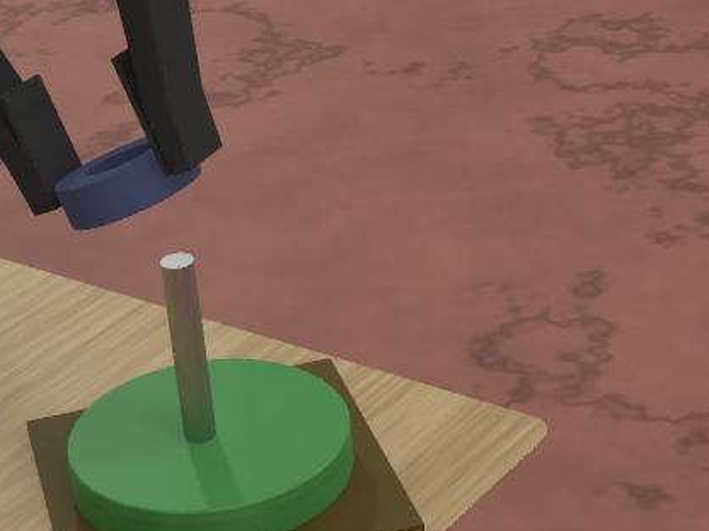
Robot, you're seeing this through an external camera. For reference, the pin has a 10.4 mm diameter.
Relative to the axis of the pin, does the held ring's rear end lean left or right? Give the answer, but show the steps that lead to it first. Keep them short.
Lower end at [137, 198]
10 mm back along its center line: [122, 167]
If it were straight, that would be at [132, 167]
The difference has a component of 9.9 px left
At about 3.43 px/mm, that's 9.9 / 3.43 = 2.9 mm
Its rear end leans asin(2.9 / 10) = 17° that way, so its lower end points right
=> left
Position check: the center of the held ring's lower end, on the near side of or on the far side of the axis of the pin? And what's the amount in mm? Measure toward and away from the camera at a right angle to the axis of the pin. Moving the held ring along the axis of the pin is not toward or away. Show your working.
Lower end at [137, 198], pin at [177, 260]
Gap along the axis ≈ 27.6 mm
Pushed straight on, it lands at [148, 280]
Its miss has a component of 16.0 px to the near side
Scale that way ≈ 1.49 px/mm
Offset = 16.0 / 1.49 = 10.7 mm
=> 10.7 mm to the near side
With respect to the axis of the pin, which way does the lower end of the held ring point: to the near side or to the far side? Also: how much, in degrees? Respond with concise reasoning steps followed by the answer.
If it were straight, the held ring would be seen about 65° from end-on
It's seen about 79° from end-on
Its rear end leans 79 - 65 = 14° to the far side, so its lower end points to the near side
=> 14° to the near side
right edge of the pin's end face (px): [193, 258]
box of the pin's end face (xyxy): [160, 253, 193, 268]
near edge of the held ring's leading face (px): [134, 214]
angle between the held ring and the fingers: 0°
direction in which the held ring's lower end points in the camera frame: [0.39, 0.88, 0.25]
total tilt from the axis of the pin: 21°
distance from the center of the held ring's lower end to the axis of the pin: 14.2 mm
